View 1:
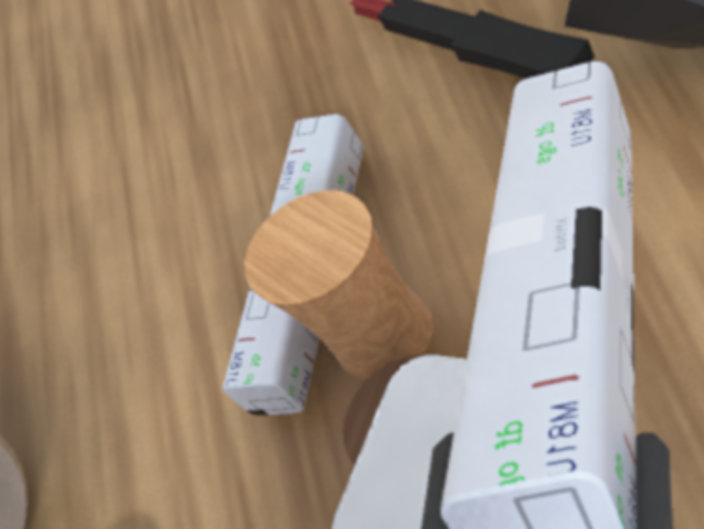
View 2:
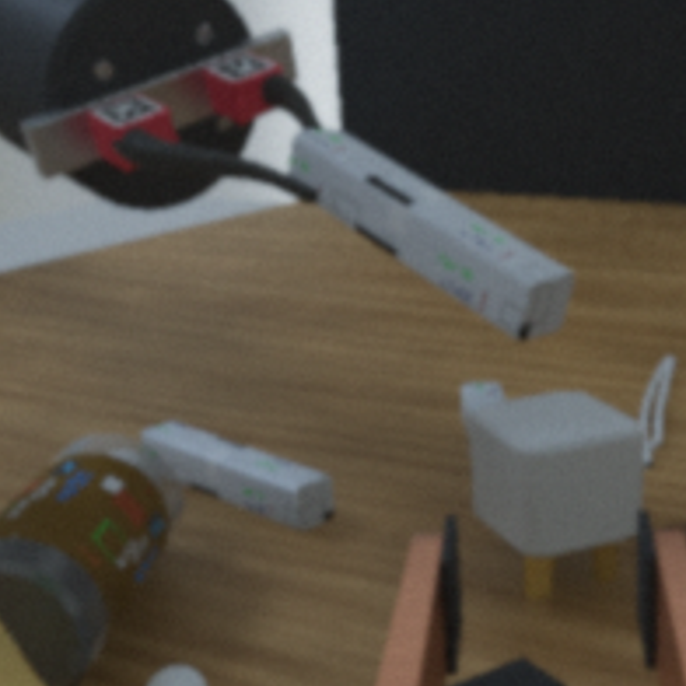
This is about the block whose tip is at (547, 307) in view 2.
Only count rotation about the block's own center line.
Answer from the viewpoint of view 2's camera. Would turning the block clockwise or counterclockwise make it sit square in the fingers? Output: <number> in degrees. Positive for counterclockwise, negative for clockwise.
16
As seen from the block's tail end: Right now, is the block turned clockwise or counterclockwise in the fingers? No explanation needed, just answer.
Counterclockwise
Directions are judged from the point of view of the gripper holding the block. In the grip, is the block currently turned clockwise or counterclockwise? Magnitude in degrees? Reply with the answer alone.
16 degrees counterclockwise
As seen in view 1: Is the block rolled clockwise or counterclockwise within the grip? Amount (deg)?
16 degrees counterclockwise
